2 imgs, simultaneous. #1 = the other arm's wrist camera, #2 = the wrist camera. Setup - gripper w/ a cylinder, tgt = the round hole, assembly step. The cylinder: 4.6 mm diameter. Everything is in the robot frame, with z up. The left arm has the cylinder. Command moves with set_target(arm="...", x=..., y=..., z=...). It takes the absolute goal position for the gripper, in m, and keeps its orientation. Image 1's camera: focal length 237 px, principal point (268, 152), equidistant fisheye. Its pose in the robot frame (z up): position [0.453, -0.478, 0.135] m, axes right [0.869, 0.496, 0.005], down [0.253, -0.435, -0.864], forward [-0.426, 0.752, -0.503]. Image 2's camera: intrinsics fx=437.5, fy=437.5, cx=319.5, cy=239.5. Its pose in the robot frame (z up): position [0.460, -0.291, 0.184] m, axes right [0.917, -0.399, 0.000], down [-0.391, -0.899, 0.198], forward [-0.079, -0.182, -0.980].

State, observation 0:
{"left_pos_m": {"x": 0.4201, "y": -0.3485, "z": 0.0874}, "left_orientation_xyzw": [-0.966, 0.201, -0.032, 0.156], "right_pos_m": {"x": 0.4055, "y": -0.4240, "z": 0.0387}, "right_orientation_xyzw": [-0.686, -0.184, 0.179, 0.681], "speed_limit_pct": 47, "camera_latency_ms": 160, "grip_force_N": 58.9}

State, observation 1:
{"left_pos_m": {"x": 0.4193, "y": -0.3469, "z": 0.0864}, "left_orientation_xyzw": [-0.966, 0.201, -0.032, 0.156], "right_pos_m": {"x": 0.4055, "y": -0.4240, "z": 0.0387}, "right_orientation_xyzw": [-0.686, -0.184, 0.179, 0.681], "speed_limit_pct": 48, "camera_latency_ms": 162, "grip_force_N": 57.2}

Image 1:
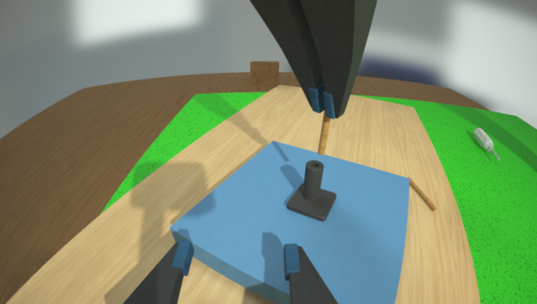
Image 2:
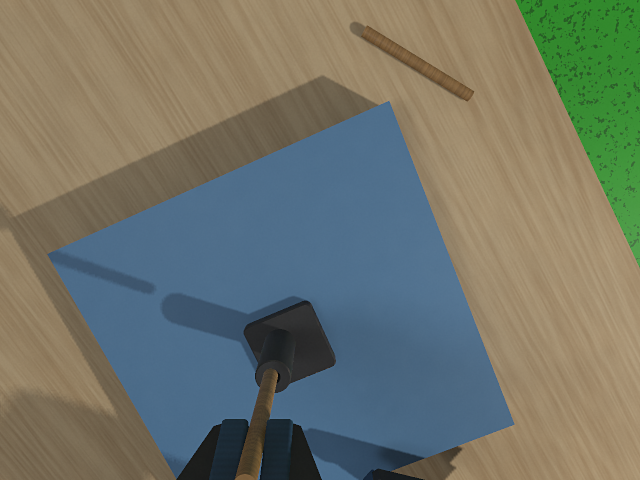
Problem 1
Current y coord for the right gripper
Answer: -0.4240 m

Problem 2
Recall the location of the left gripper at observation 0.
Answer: {"x": 0.4201, "y": -0.3485, "z": 0.0874}
